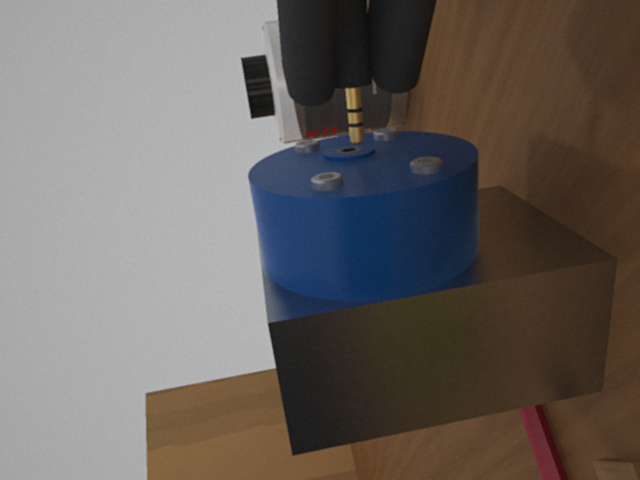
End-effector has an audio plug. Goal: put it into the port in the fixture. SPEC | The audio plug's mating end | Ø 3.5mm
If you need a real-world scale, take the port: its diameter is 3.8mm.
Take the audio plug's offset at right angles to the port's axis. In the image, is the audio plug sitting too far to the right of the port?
Yes

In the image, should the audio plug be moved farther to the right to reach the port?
No

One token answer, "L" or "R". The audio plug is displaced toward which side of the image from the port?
R

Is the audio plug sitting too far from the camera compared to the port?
No

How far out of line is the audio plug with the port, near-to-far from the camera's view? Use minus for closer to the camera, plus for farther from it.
-3 mm
